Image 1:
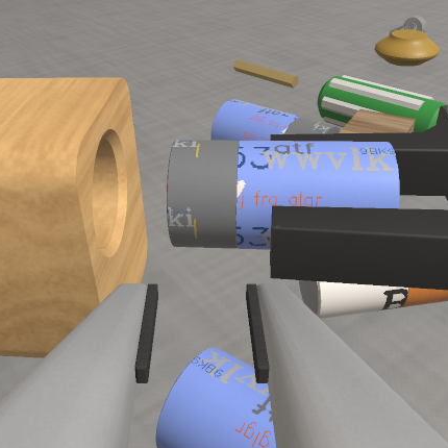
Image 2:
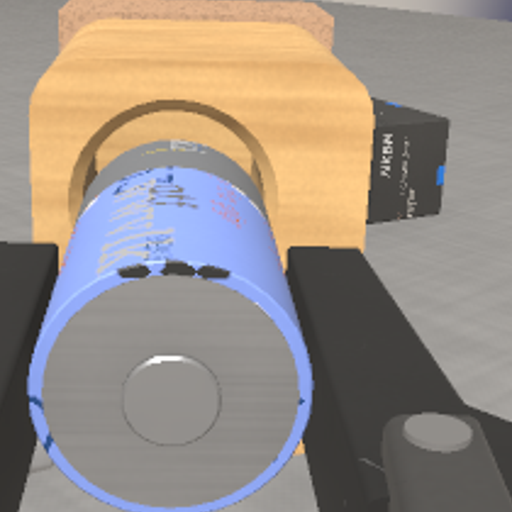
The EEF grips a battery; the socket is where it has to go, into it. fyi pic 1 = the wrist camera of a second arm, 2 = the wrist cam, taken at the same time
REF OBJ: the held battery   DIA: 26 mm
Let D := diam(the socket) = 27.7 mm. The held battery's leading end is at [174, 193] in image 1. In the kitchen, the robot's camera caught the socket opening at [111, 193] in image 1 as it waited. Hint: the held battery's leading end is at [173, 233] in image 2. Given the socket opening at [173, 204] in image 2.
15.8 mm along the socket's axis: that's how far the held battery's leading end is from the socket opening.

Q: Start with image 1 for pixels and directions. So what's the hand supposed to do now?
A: It's lined up and straight, so slide it straight in.
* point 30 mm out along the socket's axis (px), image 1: [232, 195]
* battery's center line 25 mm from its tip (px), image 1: [278, 195]
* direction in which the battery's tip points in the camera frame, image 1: [-0.99, -0.02, 0.10]
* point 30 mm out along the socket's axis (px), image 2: [173, 270]
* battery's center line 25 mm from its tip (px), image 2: [172, 298]
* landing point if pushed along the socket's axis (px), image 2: [173, 202]
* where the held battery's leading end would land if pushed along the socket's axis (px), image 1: [111, 192]
